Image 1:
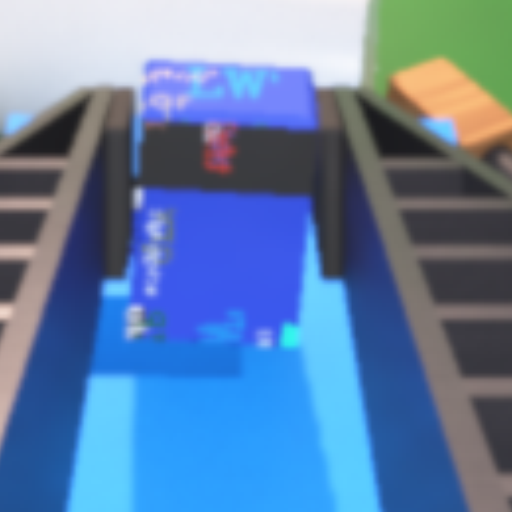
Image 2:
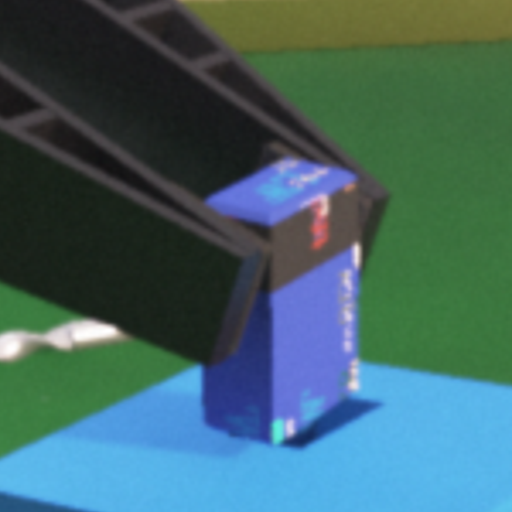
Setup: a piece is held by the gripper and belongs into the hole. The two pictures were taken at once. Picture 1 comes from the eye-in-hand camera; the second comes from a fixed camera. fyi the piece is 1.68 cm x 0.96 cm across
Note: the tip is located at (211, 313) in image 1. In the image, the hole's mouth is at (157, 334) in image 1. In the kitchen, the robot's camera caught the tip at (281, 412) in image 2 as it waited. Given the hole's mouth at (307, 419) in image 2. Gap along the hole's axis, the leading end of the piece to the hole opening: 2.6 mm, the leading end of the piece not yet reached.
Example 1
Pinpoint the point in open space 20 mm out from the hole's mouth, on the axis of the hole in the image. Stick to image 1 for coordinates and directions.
(153, 183)
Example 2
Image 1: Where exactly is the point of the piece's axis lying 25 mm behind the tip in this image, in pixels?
(228, 104)
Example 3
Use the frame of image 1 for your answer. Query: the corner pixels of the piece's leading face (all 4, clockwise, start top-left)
(139, 282), (284, 290), (287, 346), (135, 338)
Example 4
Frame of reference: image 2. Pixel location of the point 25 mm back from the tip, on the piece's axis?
(278, 202)
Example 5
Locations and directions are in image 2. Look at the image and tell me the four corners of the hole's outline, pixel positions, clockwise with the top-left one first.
(226, 435), (313, 390), (387, 403), (301, 450)
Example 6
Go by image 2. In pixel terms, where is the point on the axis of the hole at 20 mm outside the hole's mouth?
(298, 250)
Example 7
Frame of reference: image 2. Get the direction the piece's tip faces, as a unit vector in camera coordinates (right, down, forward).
[0.02, 0.89, 0.46]
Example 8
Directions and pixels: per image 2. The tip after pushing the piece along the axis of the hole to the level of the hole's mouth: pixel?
(282, 434)
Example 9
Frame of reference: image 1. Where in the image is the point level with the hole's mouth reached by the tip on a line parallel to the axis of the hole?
(211, 332)
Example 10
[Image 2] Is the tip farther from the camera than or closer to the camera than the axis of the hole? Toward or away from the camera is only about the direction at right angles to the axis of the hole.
closer
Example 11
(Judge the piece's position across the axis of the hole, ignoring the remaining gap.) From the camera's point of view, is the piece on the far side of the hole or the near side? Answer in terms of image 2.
The near side
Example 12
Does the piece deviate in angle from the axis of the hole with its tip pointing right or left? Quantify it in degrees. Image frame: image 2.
left, 2 degrees
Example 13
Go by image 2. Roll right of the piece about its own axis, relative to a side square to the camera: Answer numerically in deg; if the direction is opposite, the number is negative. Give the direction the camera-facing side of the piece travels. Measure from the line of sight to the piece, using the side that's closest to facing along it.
-34
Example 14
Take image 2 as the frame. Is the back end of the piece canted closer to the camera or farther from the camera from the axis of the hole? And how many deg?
closer, 6 degrees
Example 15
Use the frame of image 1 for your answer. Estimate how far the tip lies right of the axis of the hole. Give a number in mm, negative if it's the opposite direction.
5.6
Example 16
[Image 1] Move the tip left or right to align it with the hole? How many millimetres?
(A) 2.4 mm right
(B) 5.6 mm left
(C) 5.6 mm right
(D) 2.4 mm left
B
